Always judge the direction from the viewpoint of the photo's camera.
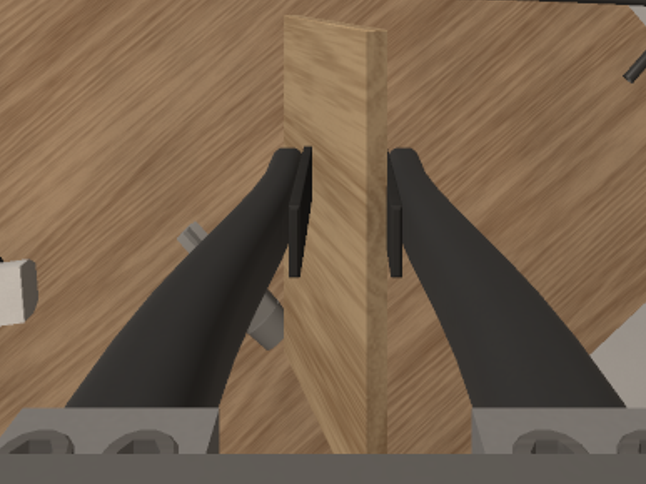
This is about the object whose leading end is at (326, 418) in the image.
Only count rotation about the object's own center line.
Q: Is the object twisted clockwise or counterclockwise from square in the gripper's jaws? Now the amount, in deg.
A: 19.5° counterclockwise
